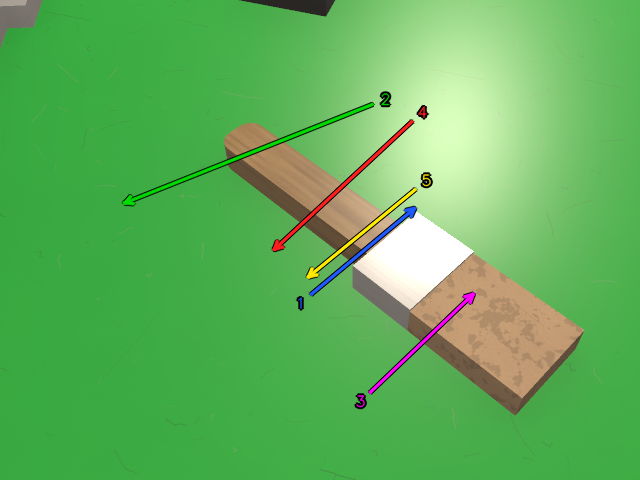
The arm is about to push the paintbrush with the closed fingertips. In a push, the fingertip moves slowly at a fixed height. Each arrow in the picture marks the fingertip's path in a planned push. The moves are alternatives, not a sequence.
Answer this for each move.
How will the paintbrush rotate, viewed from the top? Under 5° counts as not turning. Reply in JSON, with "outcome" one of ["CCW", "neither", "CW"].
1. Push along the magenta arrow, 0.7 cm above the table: {"outcome": "CCW"}
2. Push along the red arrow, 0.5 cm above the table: {"outcome": "CCW"}
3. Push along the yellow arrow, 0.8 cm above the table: {"outcome": "CCW"}
